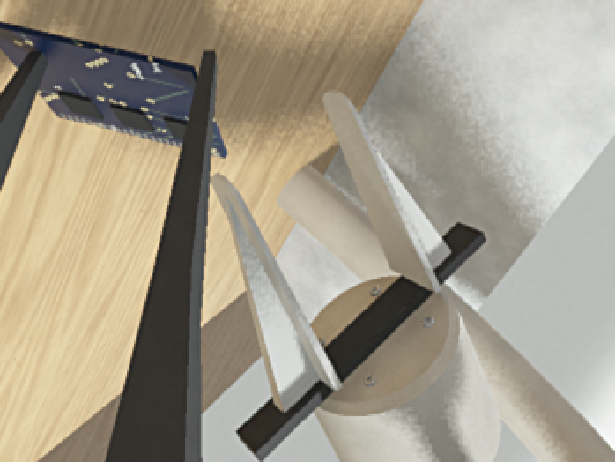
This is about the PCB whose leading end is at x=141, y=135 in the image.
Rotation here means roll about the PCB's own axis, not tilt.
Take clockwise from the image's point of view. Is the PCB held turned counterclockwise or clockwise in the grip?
clockwise

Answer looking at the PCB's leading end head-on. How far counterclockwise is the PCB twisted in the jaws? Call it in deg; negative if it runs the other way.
15

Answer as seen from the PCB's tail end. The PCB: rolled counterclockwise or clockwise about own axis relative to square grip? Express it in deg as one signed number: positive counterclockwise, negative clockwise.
-15

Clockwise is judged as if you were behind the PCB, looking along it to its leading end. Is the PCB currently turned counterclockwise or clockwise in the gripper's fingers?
clockwise
